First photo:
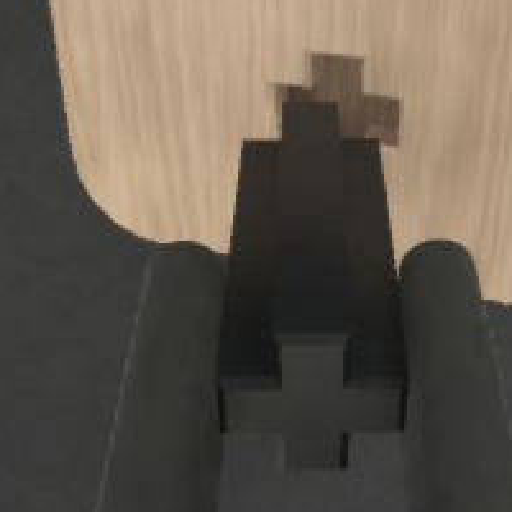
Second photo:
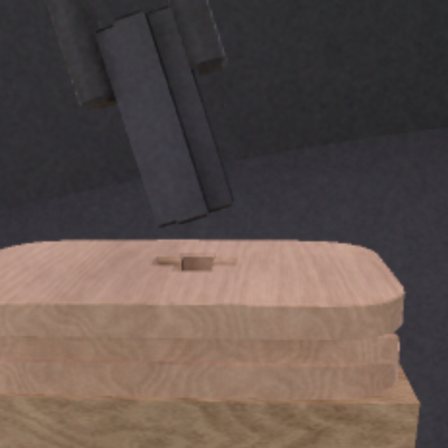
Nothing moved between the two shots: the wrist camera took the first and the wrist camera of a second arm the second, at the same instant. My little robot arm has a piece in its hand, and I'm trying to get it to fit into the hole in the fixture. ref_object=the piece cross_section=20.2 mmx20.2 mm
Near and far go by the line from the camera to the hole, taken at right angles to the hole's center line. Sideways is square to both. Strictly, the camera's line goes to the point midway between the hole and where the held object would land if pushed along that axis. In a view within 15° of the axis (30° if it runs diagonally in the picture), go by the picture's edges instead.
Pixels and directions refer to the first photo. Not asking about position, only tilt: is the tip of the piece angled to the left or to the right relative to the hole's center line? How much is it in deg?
15° left
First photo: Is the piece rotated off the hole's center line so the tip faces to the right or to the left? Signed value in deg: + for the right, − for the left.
-15
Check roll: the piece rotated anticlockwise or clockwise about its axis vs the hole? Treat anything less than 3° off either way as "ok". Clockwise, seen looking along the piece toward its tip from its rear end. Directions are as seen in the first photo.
ok
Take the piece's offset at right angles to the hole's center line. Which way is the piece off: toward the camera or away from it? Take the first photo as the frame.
Away from the camera, 1.6 mm.
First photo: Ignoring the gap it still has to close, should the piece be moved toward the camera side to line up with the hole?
Yes
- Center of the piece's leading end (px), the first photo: (310,159)
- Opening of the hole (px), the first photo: (334,117)
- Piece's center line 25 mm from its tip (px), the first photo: (311,253)
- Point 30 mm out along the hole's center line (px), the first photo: (275,211)
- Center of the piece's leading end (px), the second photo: (197,215)
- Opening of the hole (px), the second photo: (195,261)
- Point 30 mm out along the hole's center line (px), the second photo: (194,146)
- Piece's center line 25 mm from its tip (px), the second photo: (168,124)
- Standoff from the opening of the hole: 11.9 mm
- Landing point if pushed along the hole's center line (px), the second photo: (197,260)
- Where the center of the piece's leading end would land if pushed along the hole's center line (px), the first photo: (332,126)
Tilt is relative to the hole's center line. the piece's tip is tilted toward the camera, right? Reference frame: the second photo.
yes
